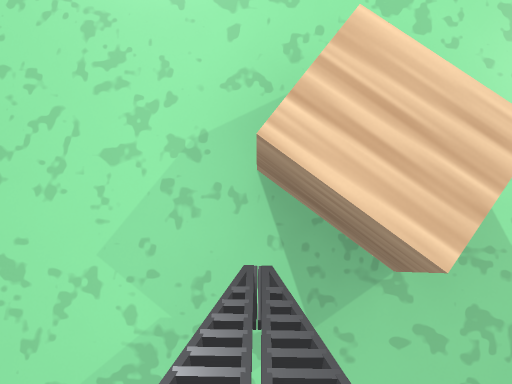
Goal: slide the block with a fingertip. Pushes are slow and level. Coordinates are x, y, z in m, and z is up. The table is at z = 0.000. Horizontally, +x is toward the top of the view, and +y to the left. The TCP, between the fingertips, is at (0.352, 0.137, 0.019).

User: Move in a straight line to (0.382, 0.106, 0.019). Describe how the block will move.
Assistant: It slides along with almost no turn.
